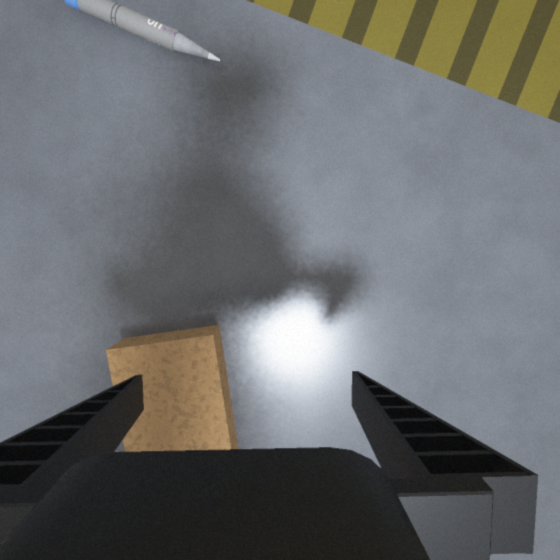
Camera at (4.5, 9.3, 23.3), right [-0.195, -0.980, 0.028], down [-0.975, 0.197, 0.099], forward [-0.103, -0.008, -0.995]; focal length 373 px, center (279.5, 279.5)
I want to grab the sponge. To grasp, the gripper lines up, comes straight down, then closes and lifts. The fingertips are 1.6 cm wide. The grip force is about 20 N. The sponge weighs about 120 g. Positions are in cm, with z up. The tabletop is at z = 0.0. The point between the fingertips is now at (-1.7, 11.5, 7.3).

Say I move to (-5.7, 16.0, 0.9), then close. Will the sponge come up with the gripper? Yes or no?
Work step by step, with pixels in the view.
Open fingertips: (121, 426) and (269, 423)
Their height above the table: 0.9 cm
Way in: clear.
The fingers overlap it by 1.7 cm from their tips.
Width at the pads: 6.2 cm
Once gripped, the pads press on it about 5° from head-on.
Weight: about 120 g
Center of mass: (178, 410), 1.2 cm horizontally from the middle of where it's gripped
The pads can hold that.
Answer: Yes
